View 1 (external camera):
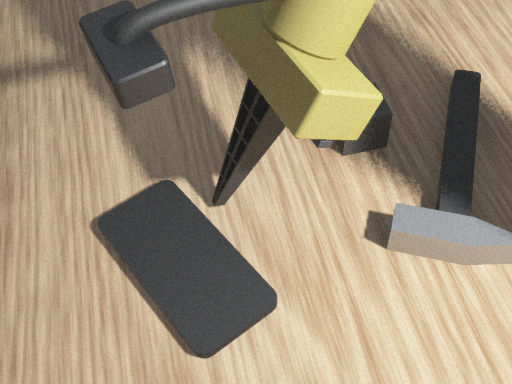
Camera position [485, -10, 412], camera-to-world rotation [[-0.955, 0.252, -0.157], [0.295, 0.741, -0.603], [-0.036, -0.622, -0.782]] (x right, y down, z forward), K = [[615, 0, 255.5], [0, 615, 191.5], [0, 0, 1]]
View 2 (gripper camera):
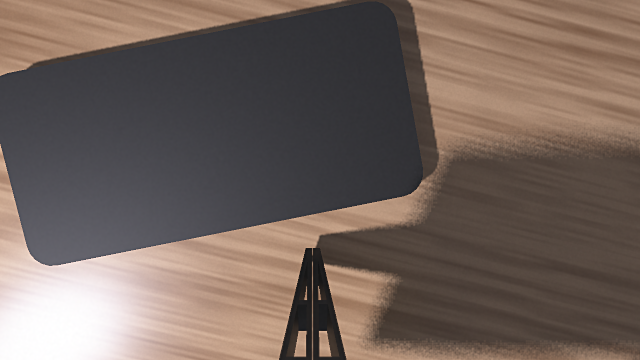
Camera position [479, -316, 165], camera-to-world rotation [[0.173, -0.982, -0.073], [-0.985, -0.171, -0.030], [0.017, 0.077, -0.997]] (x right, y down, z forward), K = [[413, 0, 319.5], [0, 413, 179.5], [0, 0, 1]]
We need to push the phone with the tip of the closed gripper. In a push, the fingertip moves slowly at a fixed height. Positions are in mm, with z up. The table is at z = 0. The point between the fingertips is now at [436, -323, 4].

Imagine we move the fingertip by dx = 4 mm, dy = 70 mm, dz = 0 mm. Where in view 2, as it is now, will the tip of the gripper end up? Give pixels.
[137, 217]

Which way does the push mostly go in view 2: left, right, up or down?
left

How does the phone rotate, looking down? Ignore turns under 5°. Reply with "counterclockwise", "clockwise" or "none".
clockwise

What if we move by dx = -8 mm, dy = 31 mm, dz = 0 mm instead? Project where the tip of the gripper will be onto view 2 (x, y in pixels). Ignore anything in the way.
[232, 262]

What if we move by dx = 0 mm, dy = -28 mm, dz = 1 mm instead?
[383, 269]

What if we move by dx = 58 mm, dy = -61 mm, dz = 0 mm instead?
[492, 137]
